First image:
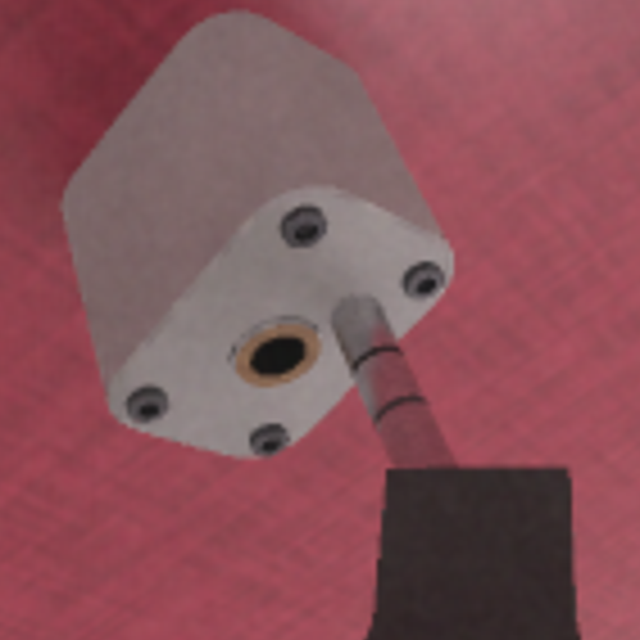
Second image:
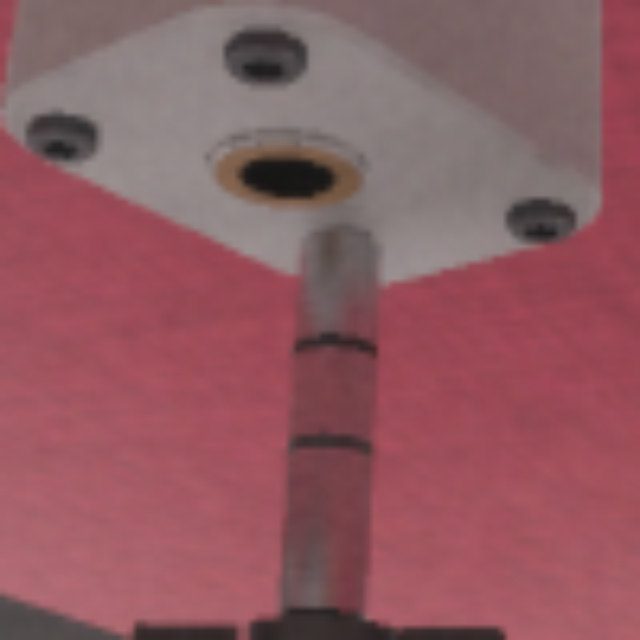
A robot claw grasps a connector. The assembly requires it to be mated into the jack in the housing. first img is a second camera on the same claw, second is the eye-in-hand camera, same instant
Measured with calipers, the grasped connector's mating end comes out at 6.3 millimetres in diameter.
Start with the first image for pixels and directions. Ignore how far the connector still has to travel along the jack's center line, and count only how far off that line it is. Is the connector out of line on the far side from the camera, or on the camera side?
On the camera side, 2.8 mm.
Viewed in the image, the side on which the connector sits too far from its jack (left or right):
Right
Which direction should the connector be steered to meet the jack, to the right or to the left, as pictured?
It should be steered to the left.
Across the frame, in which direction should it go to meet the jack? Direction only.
left
